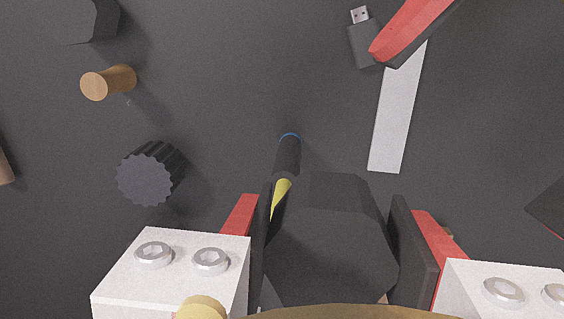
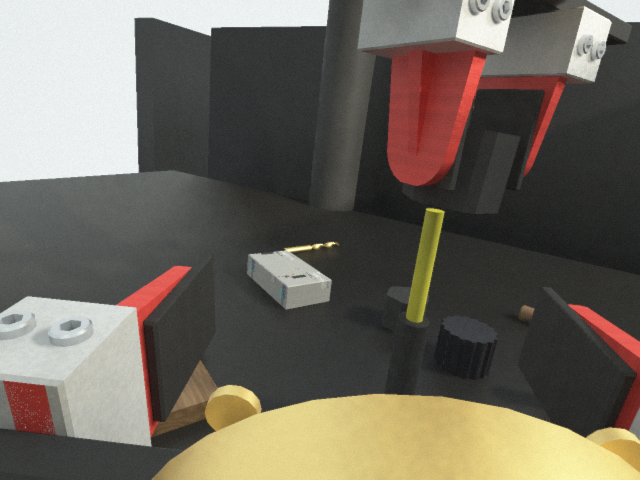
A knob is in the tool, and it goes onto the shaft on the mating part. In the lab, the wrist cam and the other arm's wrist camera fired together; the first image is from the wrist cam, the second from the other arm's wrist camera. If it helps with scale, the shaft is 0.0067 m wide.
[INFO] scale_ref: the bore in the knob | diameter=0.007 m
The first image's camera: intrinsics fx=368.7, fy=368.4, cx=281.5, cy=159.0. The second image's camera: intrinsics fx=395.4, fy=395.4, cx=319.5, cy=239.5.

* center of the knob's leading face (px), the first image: [327, 218]
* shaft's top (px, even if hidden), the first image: [273, 246]
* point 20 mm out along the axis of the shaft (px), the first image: [265, 291]
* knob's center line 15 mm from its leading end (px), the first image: [328, 247]
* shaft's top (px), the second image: [435, 210]
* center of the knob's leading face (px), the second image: [448, 202]
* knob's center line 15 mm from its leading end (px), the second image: [460, 154]
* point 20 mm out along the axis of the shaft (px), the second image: [445, 156]
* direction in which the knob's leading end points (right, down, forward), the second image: [-0.15, 0.94, 0.30]
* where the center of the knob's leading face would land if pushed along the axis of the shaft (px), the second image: [443, 224]
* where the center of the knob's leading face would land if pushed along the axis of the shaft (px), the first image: [326, 205]

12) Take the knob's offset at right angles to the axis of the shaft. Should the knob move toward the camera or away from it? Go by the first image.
away

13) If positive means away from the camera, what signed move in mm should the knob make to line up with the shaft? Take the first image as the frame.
+15.6 mm

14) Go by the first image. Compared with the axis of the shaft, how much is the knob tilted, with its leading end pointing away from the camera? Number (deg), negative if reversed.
2
